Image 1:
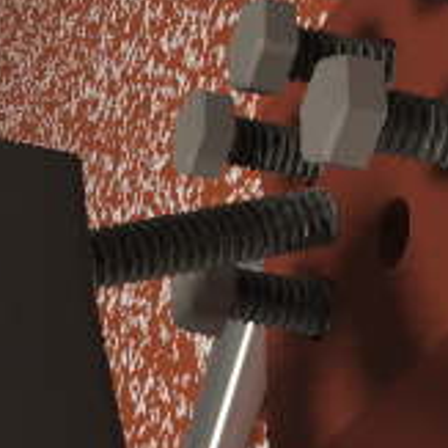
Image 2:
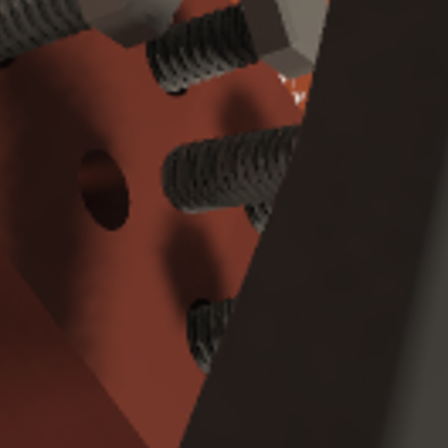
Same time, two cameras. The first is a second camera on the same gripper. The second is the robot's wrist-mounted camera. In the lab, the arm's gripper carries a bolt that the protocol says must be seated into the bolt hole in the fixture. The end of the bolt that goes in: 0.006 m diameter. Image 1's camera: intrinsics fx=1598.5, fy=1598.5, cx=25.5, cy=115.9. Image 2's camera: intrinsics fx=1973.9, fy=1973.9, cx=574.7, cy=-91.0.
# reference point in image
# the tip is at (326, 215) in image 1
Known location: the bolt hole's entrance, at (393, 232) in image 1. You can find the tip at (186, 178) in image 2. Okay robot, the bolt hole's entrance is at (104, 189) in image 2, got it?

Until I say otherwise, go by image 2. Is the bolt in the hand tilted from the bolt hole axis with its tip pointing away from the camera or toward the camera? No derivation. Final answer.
Away
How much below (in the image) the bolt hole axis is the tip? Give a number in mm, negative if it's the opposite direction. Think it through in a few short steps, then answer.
Tip at (186, 178), bolt hole at (104, 189)
Gap along the axis ≈ 7.6 mm
Pushed straight in, it lands at (111, 203)
Its miss has a component of 15.0 px down in the image
Scale that way ≈ 11.8 px/mm
Offset = 15.0 / 11.8 = 1.3 mm
So: 1.3
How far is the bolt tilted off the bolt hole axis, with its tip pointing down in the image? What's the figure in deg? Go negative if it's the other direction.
-6
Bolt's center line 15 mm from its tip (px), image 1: (182, 242)
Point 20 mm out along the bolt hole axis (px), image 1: (199, 196)
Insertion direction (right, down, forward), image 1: [0.97, 0.19, 0.17]
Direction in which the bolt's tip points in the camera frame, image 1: [0.95, -0.15, 0.28]
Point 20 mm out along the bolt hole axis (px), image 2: (307, 122)
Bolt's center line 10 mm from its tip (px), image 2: (267, 165)
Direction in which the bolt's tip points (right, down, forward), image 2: [-0.78, 0.19, 0.60]
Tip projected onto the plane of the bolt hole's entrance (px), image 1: (399, 229)
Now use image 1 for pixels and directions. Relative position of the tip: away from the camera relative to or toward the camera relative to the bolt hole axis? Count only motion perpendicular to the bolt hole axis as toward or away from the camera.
Toward
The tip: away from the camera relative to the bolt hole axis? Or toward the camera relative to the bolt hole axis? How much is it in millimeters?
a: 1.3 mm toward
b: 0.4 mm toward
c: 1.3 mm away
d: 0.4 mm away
a
